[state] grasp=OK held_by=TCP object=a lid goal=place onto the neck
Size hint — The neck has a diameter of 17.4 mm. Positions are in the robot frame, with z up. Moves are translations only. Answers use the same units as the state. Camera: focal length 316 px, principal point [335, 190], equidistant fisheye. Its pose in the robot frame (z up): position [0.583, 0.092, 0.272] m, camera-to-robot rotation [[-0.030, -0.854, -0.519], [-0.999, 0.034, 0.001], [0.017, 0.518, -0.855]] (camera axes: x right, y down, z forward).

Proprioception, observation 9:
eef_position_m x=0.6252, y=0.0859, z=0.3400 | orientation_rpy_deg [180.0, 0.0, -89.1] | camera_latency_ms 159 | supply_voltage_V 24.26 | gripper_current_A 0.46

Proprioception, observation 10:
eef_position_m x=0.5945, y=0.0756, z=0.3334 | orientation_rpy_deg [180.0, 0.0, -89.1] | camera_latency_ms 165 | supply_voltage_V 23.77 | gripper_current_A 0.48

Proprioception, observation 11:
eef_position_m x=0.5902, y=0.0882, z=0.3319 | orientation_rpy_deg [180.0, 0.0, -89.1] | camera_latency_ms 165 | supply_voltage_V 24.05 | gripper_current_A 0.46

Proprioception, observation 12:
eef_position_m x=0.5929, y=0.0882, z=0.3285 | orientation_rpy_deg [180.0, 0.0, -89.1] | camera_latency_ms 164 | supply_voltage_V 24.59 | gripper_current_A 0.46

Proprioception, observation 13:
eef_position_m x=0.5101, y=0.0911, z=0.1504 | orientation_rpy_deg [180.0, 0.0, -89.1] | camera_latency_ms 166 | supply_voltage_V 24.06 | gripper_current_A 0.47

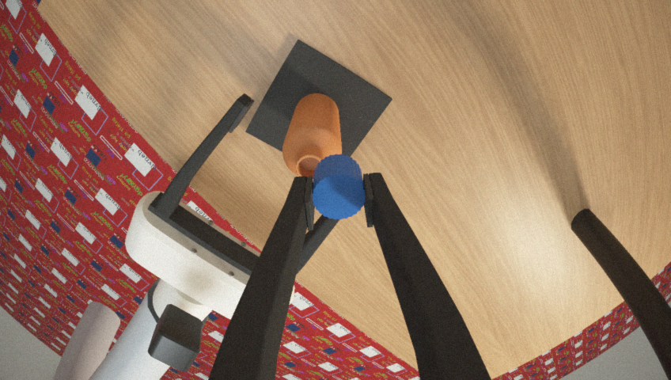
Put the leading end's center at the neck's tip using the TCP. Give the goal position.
x=0.4980, y=0.1068, z=0.1185
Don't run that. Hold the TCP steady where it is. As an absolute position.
x=0.5101, y=0.0911, z=0.1504
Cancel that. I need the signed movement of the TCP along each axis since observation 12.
x=-0.0828, y=0.0029, z=-0.1781
